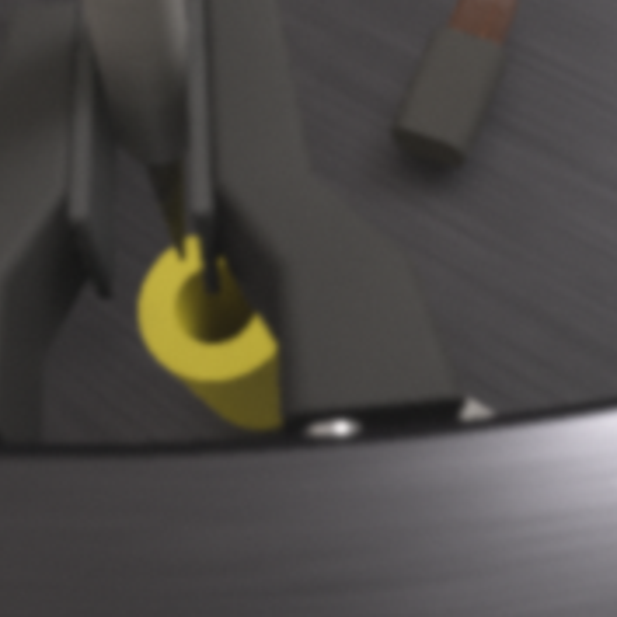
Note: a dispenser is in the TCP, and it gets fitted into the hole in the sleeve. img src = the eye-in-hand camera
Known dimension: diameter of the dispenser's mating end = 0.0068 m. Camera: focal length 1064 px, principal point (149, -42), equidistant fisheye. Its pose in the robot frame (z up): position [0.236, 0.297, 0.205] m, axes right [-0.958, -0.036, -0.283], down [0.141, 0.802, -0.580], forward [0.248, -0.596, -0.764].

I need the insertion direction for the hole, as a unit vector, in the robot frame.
[0.00, 0.00, -1.00]
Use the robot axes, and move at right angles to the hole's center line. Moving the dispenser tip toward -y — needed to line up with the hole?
No
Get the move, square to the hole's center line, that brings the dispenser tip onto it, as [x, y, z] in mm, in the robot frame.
[-3.2, 5.0, 0.0]
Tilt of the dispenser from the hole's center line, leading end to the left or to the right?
Left
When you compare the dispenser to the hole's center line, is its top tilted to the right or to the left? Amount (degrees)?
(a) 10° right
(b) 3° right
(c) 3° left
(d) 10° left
a
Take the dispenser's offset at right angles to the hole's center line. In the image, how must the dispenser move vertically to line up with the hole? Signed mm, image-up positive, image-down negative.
-5.1 mm
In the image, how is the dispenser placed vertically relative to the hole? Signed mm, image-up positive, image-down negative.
+5.1 mm
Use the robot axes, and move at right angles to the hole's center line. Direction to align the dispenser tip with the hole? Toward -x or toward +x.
-x
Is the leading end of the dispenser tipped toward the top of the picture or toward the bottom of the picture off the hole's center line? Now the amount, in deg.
Down, 6°
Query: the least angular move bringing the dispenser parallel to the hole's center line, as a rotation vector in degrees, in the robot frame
[-6, 10, 0]
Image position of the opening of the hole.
(215, 304)
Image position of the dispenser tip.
(182, 257)
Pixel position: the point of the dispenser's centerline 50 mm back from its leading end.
(146, 70)
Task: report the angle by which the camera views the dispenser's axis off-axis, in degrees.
27°
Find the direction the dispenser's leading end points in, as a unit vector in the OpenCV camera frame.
[0.11, 0.68, 0.73]
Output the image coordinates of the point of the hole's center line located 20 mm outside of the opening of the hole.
(184, 263)
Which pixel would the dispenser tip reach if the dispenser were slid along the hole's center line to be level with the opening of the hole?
(197, 277)
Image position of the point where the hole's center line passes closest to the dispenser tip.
(201, 285)
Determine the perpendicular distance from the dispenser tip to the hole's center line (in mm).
5.9 mm
